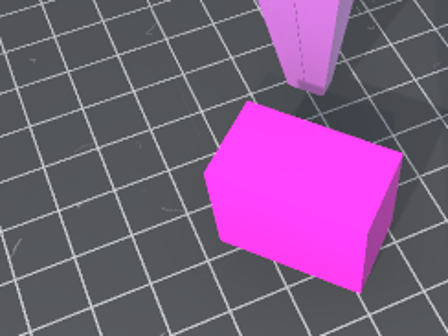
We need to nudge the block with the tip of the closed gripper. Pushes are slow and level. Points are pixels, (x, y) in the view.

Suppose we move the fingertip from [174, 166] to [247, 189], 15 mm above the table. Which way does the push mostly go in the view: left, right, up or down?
right

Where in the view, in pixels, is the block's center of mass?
[305, 200]

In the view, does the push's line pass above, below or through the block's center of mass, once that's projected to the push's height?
Through it

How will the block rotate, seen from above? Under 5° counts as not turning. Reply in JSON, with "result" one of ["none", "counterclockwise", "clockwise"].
{"result": "none"}
